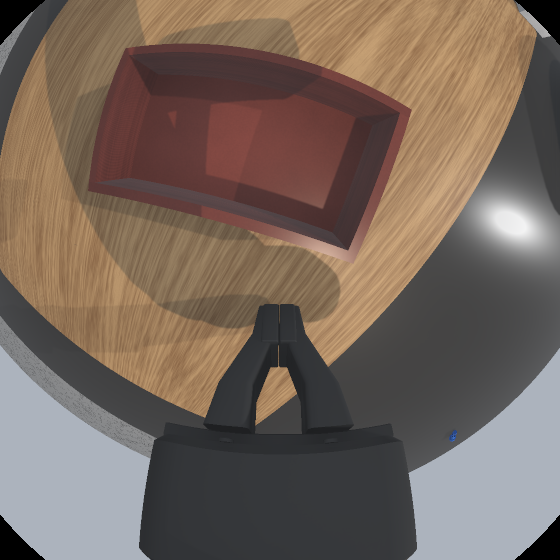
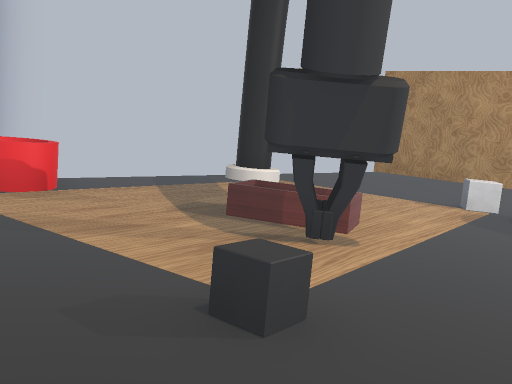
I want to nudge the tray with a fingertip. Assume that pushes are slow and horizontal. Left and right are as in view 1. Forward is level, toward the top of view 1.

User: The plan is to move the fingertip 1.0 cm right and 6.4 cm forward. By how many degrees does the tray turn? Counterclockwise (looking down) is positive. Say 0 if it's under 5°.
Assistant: 20

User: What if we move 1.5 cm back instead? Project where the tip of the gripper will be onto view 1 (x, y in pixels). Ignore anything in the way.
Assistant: (279, 340)

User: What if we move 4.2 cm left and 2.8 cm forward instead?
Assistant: (194, 270)

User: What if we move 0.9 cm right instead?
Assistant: (296, 319)

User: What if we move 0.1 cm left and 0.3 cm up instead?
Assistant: (276, 322)
